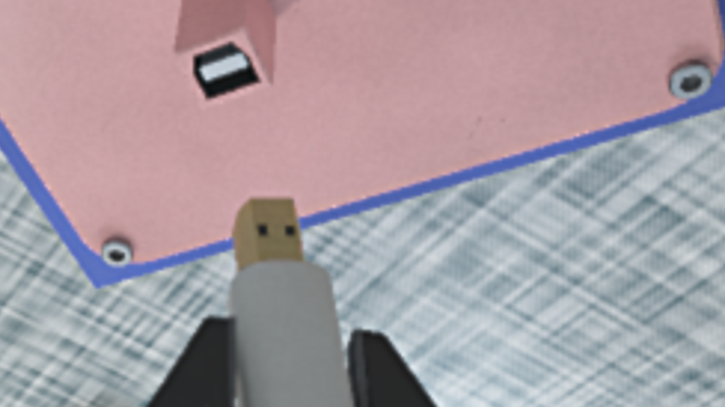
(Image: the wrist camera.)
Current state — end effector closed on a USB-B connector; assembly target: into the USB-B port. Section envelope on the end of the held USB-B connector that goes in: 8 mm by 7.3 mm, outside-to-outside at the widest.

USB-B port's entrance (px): (223, 70)
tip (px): (266, 214)
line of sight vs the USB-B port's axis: 34°
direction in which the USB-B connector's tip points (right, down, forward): [-0.03, -0.83, 0.56]
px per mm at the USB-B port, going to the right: 7.2
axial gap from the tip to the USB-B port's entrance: 21.4 mm
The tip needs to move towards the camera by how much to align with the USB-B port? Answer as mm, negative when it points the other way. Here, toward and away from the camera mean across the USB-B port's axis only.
+7.4
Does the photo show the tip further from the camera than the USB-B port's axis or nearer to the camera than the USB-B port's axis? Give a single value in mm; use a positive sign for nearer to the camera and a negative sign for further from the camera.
-7.4
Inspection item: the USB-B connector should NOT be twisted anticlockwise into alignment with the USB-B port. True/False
False
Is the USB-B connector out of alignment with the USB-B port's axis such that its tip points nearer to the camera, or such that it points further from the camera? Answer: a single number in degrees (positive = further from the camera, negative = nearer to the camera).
-10
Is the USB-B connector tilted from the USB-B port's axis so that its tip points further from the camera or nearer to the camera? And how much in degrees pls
nearer, 10°
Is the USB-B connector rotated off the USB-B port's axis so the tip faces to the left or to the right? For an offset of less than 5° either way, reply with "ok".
left
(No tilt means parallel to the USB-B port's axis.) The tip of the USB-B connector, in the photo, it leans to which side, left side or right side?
left
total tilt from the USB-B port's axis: 14°
